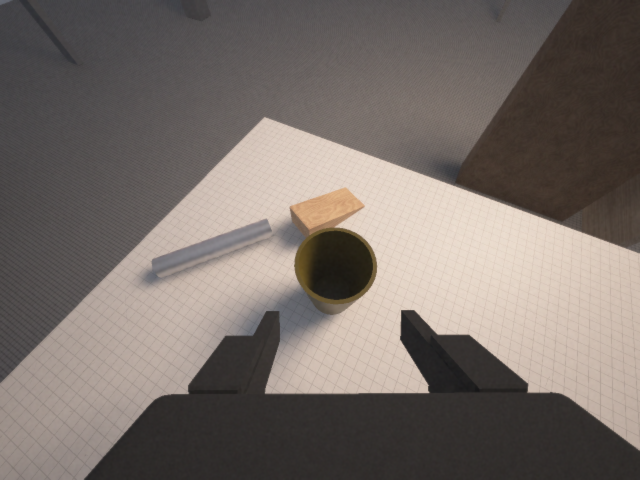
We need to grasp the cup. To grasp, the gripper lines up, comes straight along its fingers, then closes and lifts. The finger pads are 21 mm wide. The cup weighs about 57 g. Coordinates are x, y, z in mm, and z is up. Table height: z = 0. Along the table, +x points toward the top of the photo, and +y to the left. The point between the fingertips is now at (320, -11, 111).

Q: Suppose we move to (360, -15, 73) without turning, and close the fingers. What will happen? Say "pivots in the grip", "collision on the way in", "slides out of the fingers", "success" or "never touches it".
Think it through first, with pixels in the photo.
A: Open fingertips: (293, 284) and (384, 284)
Their height above the table: 73 mm
Way in: clear.
The fingers overlap it by 27 mm from their tips.
Width at the pads: 65 mm
Once gripped, the pads press on it about 15° from head-on.
Weight: about 57 g
Center of mass: (333, 281)
The pads can hold that.
Answer: success
